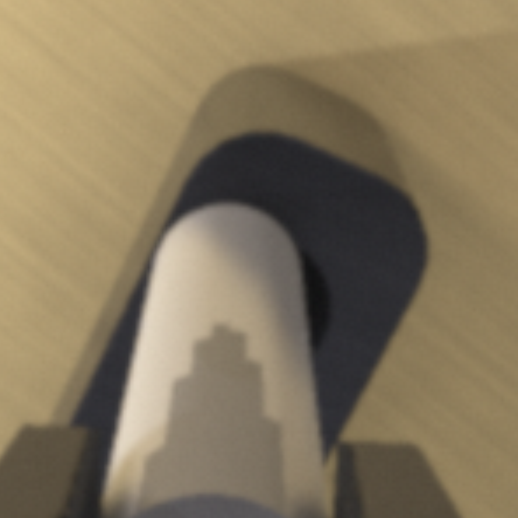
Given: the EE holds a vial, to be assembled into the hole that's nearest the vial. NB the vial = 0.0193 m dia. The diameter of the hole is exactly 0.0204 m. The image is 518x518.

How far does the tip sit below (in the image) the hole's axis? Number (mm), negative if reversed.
-5
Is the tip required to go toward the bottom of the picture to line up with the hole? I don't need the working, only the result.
Yes
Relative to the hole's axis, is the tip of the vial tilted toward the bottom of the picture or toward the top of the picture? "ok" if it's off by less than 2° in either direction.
ok
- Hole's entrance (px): (255, 309)
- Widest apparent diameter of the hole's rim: 152 px
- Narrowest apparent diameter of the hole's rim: 146 px
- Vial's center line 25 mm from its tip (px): (224, 321)
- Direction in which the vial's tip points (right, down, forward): [0.09, -0.30, 0.95]
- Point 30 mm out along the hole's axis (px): (256, 370)
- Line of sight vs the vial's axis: 13°
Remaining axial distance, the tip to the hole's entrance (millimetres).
Hard to tell when looking along the axis: roughly 0 to 15 mm. A side view would help.
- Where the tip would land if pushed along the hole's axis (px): (227, 272)
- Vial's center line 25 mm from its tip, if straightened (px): (224, 322)
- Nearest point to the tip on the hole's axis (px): (255, 312)
